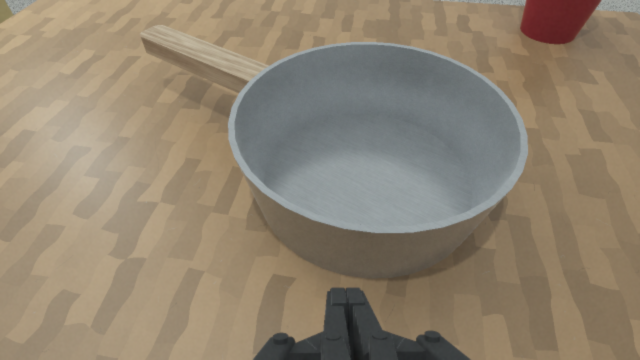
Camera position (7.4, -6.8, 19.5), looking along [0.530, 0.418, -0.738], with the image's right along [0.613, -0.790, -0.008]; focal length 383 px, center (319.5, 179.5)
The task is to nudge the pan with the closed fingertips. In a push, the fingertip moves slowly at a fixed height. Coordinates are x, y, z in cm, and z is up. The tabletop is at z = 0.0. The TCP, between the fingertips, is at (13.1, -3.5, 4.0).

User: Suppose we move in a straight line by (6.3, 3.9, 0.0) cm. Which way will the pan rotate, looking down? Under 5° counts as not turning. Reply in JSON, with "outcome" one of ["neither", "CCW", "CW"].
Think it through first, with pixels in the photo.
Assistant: The push goes from (345, 318) to (353, 185).
In the photo, it goes mostly up.
The center of mass is at (359, 156). Projected to the push's height, it's at (361, 133).
The push's line passes through the center of mass.
Pushing up, through the center of mass, slides it with almost no turn.
Answer: {"outcome": "neither"}
